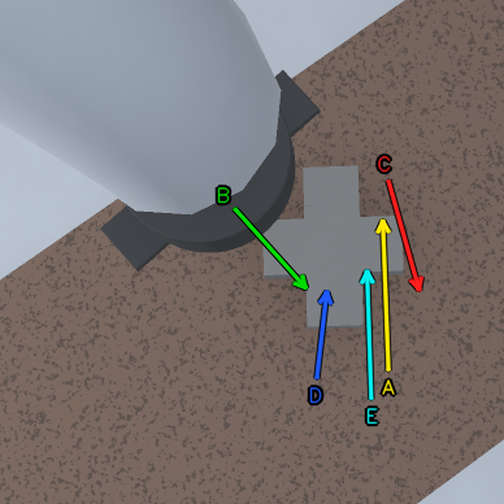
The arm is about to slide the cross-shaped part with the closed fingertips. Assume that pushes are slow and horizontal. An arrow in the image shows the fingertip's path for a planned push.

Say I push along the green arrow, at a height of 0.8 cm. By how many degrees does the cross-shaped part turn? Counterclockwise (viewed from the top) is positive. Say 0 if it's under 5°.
37
